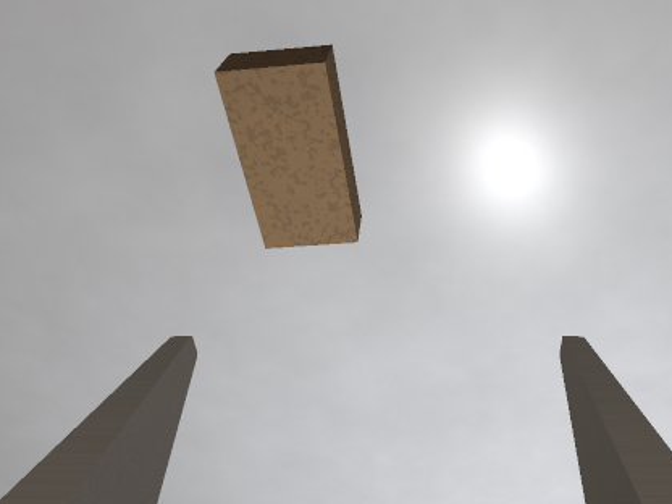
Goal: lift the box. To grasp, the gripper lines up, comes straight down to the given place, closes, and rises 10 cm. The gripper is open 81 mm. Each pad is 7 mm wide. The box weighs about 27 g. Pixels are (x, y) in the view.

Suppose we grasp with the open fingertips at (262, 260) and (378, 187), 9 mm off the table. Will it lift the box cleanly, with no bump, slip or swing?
No
